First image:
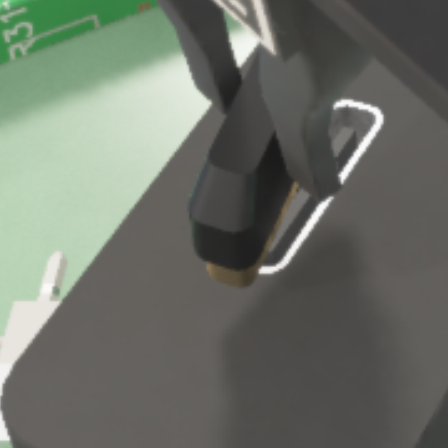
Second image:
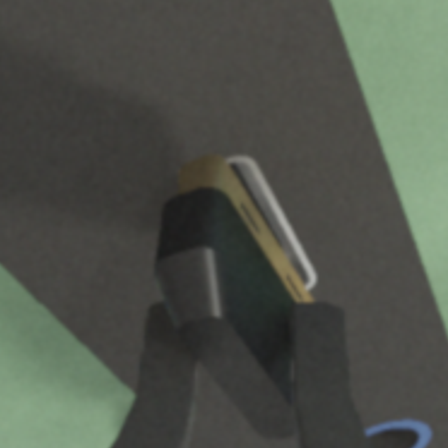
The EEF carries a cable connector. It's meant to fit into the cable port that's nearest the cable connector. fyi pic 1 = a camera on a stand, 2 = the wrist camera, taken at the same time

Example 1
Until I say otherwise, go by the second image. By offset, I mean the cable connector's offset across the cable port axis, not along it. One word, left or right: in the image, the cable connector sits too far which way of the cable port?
left
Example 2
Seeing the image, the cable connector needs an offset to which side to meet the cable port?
The right
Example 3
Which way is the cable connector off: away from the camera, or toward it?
toward
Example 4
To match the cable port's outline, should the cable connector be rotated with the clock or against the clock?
with
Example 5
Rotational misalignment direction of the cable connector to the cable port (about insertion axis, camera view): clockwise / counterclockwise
counterclockwise
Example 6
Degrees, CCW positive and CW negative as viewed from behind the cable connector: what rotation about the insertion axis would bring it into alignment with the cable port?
-4.9°
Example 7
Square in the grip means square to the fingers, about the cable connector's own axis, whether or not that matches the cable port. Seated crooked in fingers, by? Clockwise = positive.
-26.9°
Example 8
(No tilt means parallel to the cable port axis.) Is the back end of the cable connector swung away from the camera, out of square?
No
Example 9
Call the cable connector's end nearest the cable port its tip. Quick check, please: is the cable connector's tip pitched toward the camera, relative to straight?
No
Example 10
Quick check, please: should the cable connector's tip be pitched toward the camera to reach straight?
Yes
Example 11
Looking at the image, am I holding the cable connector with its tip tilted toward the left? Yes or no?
No
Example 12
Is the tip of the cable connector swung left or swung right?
It's swung right.
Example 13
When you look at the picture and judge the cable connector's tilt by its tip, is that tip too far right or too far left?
The tip is too far right.
